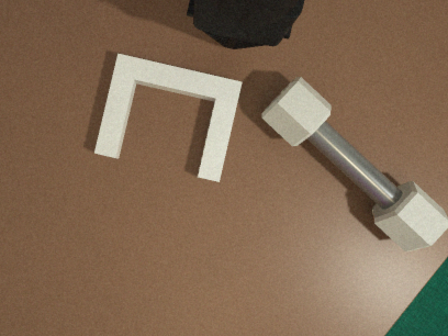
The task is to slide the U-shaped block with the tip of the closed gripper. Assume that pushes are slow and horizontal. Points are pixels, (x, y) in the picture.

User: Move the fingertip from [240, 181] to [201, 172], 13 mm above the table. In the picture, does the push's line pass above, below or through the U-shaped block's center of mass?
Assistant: Below it

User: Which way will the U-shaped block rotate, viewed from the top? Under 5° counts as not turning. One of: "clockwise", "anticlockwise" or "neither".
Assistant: clockwise
